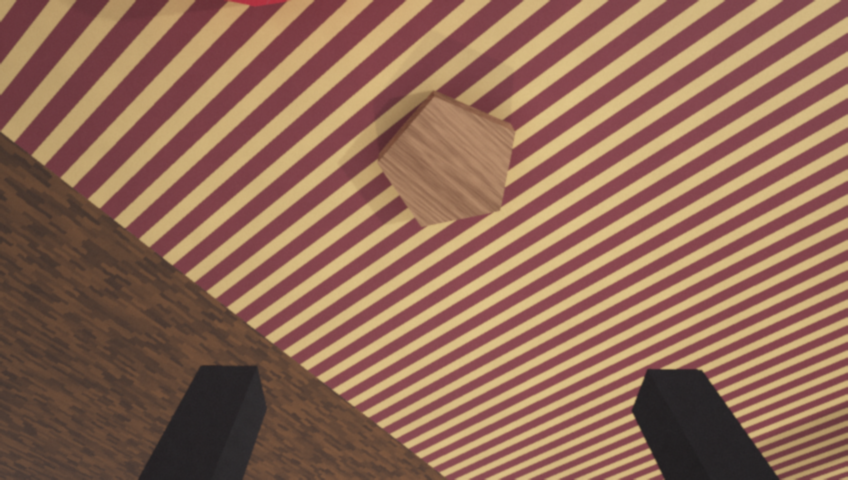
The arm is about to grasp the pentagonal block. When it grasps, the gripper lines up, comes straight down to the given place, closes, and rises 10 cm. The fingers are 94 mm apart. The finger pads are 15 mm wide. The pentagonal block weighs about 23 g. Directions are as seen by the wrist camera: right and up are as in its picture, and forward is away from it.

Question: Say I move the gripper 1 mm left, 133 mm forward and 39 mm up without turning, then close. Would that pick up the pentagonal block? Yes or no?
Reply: No
